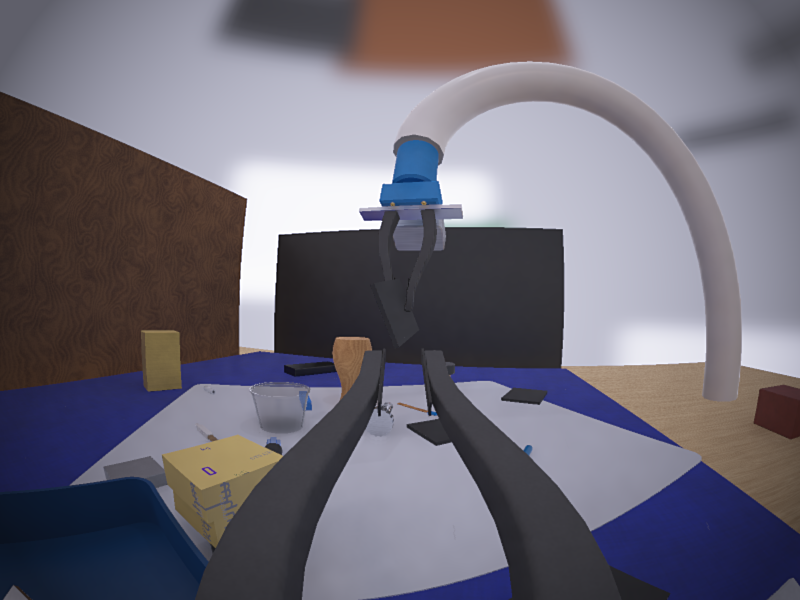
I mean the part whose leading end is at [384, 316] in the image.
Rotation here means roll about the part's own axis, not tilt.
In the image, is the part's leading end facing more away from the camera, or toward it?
Toward

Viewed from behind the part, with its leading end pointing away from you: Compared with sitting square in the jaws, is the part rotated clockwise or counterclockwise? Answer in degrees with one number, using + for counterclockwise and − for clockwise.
-22.2

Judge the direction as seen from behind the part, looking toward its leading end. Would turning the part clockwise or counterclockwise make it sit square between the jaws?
Counterclockwise
